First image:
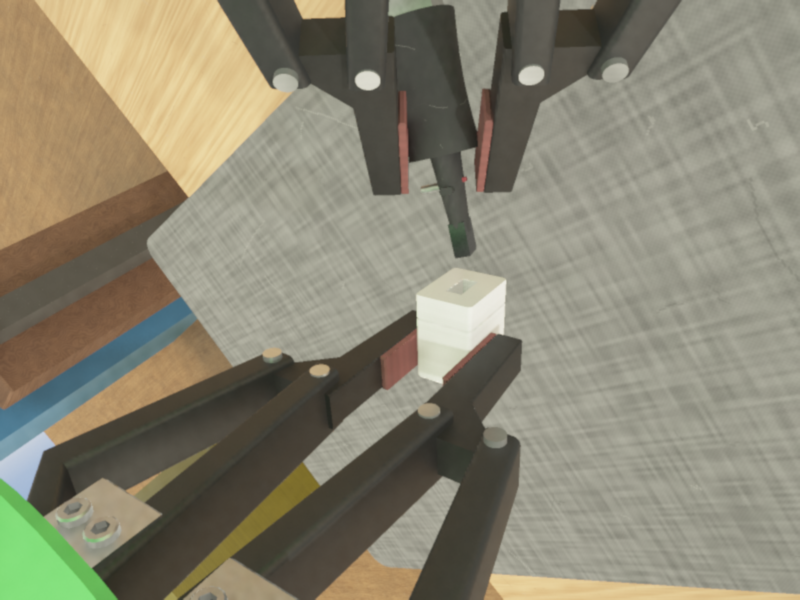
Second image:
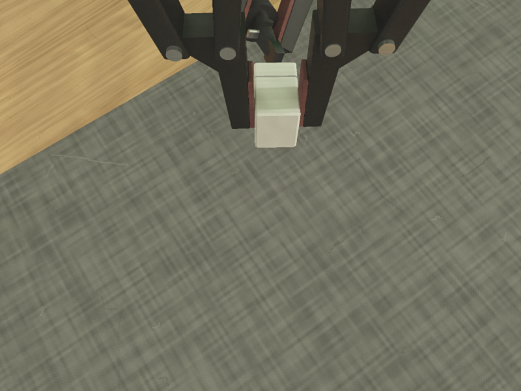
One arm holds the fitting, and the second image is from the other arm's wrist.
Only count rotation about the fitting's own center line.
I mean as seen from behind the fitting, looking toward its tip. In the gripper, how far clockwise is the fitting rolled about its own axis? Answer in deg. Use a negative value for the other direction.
+16
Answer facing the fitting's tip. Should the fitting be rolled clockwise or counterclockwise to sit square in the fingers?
Clockwise
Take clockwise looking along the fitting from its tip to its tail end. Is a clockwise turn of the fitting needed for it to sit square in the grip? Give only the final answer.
Yes
